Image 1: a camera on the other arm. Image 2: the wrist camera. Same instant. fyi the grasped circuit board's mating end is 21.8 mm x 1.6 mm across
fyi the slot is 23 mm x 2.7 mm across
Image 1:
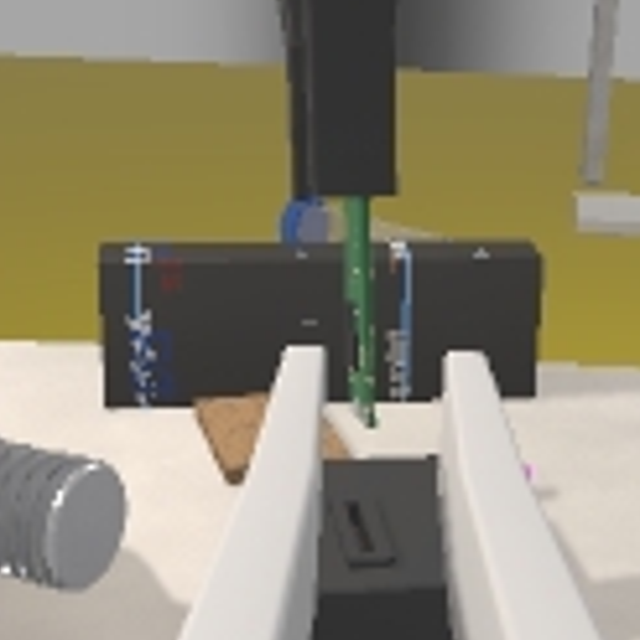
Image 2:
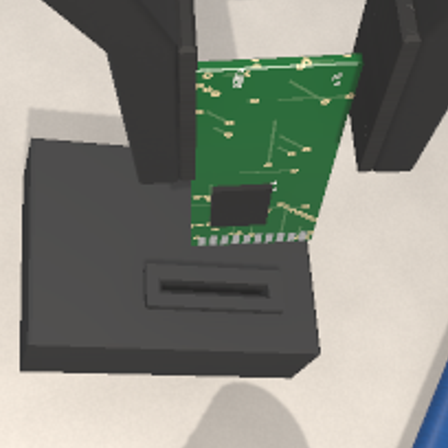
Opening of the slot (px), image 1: (360, 525)
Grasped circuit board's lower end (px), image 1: (363, 420)
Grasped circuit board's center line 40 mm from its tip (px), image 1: (356, 214)
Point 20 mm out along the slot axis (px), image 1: (362, 434)
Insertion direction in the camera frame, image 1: [-0.03, 0.92, 0.40]
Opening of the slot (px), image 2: (216, 287)
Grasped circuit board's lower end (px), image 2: (250, 239)
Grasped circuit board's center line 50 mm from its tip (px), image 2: (273, 85)
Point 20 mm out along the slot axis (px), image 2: (246, 247)
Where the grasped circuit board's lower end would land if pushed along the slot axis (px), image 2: (215, 286)
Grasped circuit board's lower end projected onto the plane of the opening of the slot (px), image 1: (360, 525)

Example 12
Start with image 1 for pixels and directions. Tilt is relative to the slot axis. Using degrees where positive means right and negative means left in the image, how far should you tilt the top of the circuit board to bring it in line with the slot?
3°

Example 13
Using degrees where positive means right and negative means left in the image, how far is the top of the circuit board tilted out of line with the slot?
-3°

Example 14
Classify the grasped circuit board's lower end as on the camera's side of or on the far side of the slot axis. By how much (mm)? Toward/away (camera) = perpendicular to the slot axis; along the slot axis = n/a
Far side, 0.2 mm

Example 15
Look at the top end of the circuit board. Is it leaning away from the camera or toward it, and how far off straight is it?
Away from the camera, 15 degrees
